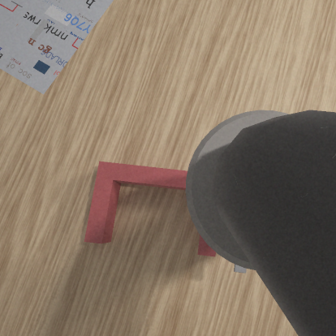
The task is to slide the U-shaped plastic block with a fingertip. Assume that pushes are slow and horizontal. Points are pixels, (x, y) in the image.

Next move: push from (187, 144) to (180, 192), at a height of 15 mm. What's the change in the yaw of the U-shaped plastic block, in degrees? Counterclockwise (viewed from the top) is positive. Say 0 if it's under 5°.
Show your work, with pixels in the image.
In the image, it goes mostly down.
The center of mass is at (159, 196).
The push's line passes right of the center of mass.
Pushing down, right of the center of mass, turns it clockwise.
Answer: -16
